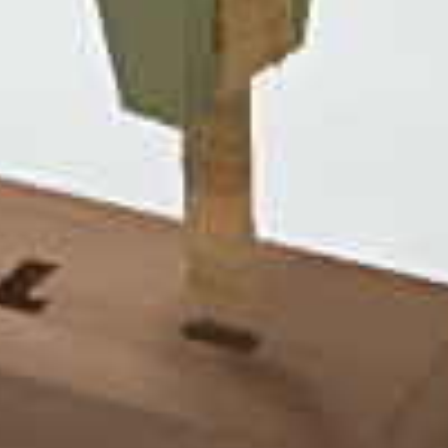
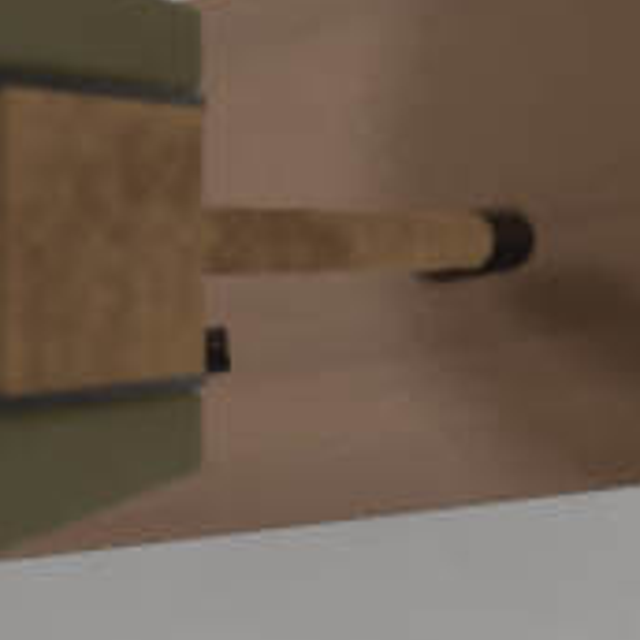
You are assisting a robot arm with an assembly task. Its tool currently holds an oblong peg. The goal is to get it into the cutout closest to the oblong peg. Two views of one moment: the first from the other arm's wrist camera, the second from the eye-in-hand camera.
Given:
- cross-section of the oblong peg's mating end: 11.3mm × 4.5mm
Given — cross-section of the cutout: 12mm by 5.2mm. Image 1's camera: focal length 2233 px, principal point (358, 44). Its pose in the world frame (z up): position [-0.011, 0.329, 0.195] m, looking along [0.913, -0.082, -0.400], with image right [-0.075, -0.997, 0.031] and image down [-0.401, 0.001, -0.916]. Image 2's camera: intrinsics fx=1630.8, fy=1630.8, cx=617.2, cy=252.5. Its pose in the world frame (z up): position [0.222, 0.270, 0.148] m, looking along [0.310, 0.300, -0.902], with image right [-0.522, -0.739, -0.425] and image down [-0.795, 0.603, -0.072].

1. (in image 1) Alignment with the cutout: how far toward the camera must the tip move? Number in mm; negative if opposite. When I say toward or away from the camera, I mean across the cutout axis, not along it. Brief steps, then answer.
Image 1: tip at (222, 296), cutout at (221, 334)
Image 2: tip at (433, 240), cutout at (472, 247)
Let g be the gap along the axis, d the offset away from image 1's camera, and s the offset to the right in image 1
s ≈ 0.0 mm
In image 1 it looks 5.5 mm out along the axis: 0.86 g + 0.52 d = 5.5
In image 2 it looks 0.0 mm across the axis (down is positive): -0.73 d - 0.69 s = 0.0
Solving: g = 6.4 mm, d = 0.0 mm
Answer: 0.0
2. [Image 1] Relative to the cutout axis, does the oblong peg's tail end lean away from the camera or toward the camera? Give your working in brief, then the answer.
If it were straight, the oblong peg would be seen about 60° from end-on
It's seen about 56° from end-on
Its tail end leans 60 - 56 = 4° toward the camera, so its tip points away from the camera
Answer: toward
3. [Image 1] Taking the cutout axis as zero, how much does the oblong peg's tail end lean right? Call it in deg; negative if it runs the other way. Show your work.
Tip at (222, 296)
30 mm back along its center line: (215, 117)
If it were straight, that would be at (223, 110)
The difference has a component of 8.4 px left
At about 7.16 px/mm, that's 8.4 / 7.16 = 1.2 mm
Its tail end leans asin(1.2 / 30) = 2° that way, so its tip points right
Answer: -2
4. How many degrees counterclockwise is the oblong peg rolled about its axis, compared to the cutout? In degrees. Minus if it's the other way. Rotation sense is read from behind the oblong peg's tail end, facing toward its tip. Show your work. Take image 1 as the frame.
Across its tip, its midline runs from (191, 285) to (253, 308)
Matched to the cutout, that would run from (188, 288) to (256, 305)
So it's rolled about 10° clockwise
Answer: -10
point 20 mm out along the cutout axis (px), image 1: (222, 214)
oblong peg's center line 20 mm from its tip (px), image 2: (290, 241)
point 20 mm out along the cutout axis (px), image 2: (339, 227)
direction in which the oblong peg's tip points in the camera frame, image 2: [0.42, -0.01, 0.91]
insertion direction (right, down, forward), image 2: [0.43, 0.07, 0.90]
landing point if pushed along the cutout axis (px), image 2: (471, 246)
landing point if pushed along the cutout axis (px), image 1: (221, 334)
